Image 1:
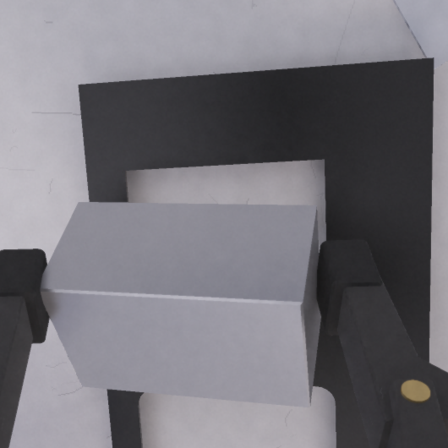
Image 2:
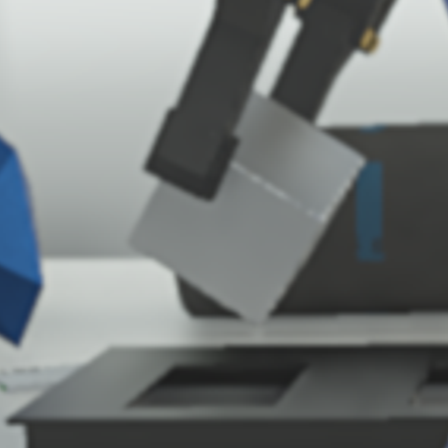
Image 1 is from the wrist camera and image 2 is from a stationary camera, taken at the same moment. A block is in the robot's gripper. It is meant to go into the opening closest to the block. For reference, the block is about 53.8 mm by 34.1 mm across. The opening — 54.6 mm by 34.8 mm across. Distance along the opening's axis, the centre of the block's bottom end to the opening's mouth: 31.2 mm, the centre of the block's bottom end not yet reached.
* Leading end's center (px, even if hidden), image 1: (203, 257)
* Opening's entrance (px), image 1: (226, 228)
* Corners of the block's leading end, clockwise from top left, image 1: (81, 202), (315, 205), (319, 310), (115, 299)
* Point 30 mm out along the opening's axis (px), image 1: (216, 247)
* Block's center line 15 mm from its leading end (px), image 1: (190, 305)
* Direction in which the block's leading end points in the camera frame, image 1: [0.22, -0.73, 0.65]
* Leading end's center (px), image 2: (221, 251)
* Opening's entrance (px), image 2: (221, 384)
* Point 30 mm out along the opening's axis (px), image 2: (215, 254)
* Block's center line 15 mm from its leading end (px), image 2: (252, 195)
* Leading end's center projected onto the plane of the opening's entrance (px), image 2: (227, 386)
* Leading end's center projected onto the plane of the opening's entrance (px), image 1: (215, 236)
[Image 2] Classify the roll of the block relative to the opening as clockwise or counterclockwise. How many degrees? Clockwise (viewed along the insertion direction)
0 deg
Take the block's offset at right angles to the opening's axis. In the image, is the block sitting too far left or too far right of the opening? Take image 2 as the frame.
Right
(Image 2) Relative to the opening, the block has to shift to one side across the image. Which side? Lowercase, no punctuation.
left
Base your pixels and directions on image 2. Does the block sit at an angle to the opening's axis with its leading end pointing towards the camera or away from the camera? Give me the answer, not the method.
Away
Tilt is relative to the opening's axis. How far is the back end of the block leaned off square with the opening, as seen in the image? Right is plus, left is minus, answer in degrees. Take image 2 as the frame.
30°
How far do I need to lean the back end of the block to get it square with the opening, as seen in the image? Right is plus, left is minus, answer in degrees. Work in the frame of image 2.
-30°
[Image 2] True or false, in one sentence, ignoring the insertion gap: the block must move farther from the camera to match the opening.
True, it must move farther from the camera.
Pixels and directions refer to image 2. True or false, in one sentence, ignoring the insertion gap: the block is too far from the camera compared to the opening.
False, it is not too far from the camera.
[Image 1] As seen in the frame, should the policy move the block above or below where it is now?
Above
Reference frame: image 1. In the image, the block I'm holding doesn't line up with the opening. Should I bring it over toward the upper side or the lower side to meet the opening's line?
upper
